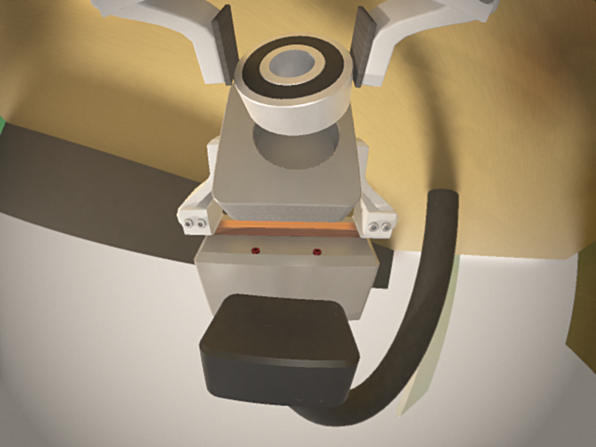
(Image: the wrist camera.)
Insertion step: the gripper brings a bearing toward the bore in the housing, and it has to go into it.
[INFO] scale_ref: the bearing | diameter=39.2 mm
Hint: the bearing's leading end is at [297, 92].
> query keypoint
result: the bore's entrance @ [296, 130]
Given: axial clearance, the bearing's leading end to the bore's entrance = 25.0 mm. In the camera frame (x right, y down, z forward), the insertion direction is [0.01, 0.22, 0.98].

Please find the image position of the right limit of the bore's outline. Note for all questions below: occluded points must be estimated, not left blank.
[339, 133]
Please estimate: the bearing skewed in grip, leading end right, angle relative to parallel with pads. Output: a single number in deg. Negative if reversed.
+8.3
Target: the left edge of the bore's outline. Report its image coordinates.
[253, 129]
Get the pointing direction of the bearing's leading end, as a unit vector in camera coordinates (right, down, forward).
[0.16, 0.18, 0.97]
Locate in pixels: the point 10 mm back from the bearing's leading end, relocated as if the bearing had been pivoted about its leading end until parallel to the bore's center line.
[298, 73]
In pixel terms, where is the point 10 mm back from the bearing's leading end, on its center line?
[294, 73]
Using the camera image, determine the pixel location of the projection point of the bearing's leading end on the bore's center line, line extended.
[297, 93]
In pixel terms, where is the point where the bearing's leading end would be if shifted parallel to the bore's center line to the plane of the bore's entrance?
[296, 130]
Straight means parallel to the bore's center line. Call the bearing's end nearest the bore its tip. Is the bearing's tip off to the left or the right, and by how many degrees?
The right, 8.3°
